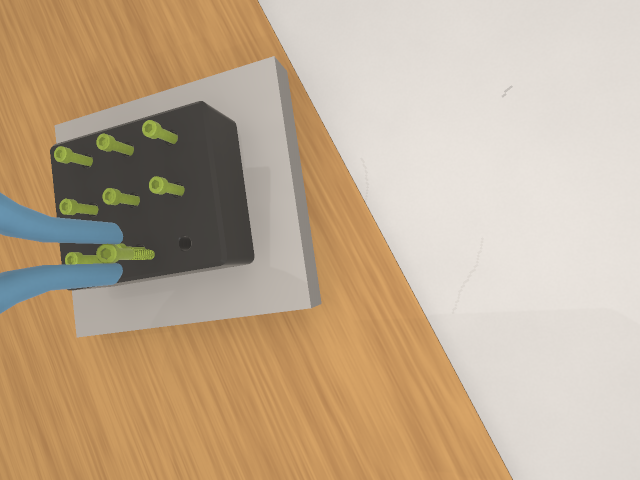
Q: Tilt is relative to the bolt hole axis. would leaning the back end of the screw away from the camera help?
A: yes
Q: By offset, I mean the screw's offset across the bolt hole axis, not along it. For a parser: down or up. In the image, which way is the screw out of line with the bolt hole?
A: down
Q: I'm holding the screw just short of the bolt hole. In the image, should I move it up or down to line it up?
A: up
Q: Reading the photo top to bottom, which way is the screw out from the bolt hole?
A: Toward the bottom
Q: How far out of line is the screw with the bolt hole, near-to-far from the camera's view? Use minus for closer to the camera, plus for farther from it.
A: +11.3 mm
